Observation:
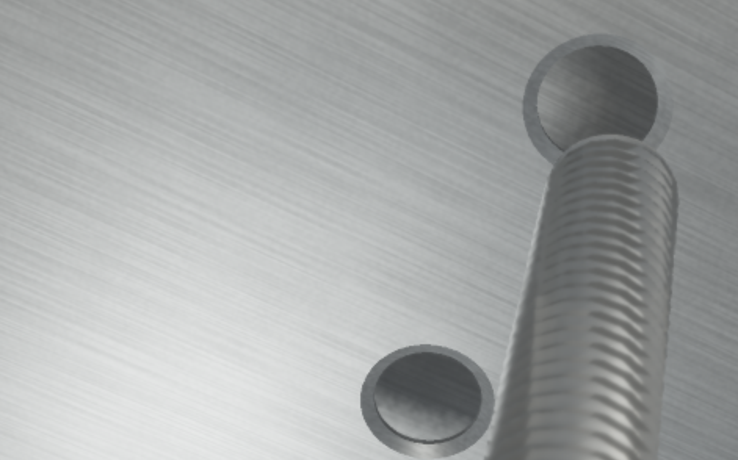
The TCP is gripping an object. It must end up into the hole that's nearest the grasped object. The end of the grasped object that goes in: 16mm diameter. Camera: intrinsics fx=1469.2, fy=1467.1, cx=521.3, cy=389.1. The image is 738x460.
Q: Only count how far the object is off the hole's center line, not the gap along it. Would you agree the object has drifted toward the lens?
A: Yes
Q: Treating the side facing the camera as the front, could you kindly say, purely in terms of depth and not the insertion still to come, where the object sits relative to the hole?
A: In front of it
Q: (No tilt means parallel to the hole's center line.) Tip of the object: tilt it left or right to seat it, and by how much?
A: Left by 8°
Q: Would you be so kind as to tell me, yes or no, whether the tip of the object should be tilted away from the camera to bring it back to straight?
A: Yes
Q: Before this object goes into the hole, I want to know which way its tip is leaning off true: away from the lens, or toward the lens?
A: Toward the lens
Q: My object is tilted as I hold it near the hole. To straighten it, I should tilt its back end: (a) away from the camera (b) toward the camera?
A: b
